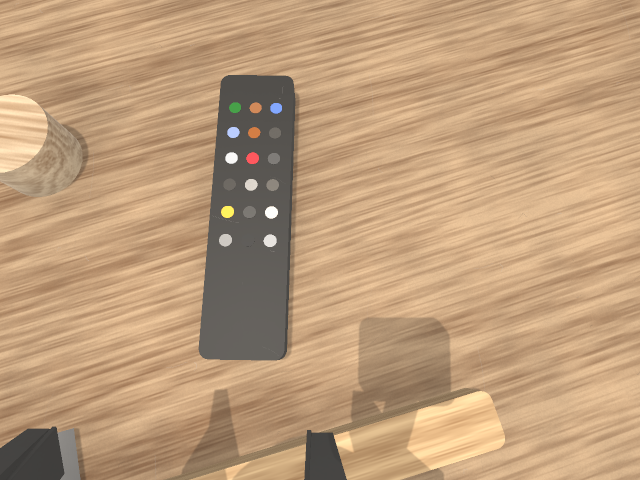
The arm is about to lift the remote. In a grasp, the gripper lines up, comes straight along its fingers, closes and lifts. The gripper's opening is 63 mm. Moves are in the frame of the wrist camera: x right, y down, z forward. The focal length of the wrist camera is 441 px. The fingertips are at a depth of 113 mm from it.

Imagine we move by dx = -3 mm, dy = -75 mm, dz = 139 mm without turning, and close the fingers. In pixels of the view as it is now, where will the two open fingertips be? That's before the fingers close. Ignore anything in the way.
[198, 202] and [308, 204]

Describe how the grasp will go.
It's held firmly, and lifts cleanly.

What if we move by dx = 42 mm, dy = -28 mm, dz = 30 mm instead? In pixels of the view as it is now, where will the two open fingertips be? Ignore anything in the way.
[244, 320] and [439, 322]

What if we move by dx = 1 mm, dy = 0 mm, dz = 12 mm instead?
[91, 430] and [313, 433]

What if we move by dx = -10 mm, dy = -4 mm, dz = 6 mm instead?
[37, 425] and [271, 428]
